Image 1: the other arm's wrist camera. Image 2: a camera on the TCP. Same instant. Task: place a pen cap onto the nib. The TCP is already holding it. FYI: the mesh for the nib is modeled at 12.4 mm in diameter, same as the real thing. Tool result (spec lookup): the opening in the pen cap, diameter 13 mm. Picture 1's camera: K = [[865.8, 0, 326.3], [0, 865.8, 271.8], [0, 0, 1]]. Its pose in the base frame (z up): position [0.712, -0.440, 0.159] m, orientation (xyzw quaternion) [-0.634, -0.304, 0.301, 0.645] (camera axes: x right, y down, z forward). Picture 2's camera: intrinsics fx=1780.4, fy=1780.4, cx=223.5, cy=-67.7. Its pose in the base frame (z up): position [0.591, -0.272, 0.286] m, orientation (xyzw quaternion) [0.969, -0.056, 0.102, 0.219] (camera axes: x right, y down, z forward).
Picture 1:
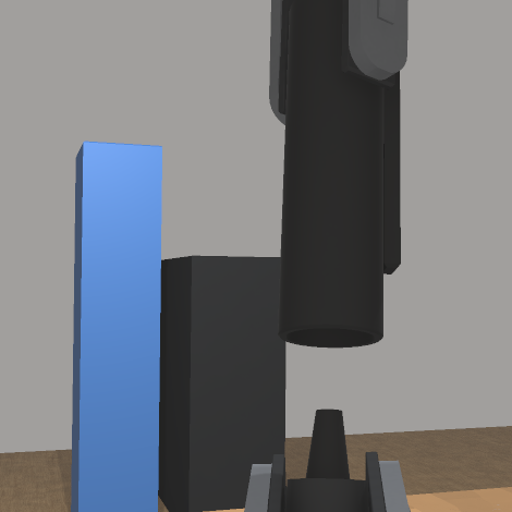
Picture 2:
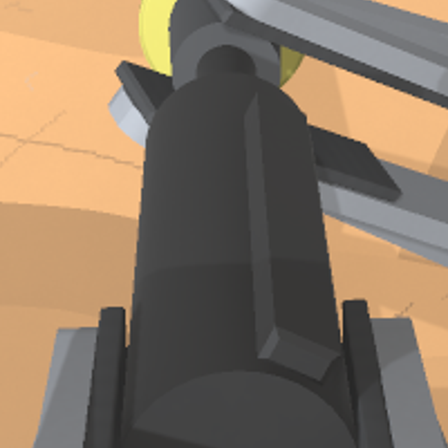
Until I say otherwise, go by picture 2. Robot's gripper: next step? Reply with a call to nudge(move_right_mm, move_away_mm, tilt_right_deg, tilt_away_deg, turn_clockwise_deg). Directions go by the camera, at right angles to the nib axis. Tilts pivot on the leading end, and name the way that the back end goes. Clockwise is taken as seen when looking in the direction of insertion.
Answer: nudge(0.0, 0.0, 0, 0, 0)
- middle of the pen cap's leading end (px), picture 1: [330, 338]
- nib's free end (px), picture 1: [329, 410]
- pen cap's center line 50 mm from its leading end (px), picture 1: [336, 31]
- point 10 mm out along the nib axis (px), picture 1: [330, 340]
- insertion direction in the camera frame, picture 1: [-0.02, 0.96, -0.28]
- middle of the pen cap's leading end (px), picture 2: [228, 149]
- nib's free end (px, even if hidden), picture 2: [227, 107]
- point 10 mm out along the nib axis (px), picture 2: [228, 147]
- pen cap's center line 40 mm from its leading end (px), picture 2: [235, 373]
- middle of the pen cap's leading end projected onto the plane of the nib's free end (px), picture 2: [227, 107]
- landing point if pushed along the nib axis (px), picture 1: [329, 410]
